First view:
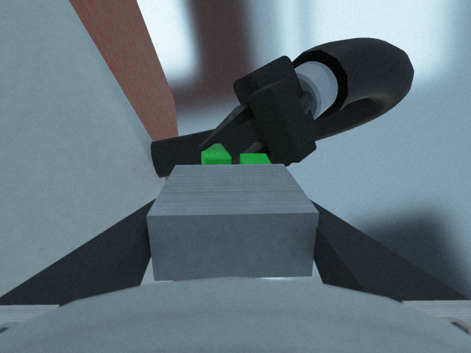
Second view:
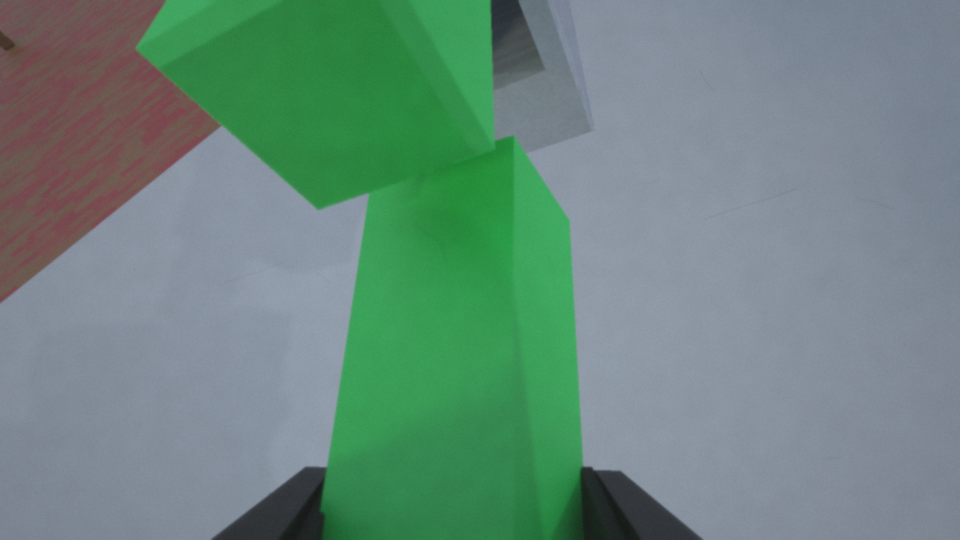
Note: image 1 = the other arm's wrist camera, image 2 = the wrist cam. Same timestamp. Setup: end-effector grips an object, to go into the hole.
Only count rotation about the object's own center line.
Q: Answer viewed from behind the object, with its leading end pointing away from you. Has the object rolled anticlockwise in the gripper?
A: yes

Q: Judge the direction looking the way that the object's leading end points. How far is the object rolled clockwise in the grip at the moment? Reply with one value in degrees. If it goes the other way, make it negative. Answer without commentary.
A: -28.9

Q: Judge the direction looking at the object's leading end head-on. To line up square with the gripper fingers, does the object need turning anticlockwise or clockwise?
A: anticlockwise

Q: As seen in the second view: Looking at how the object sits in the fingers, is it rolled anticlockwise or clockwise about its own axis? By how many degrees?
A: anticlockwise, 28.9°
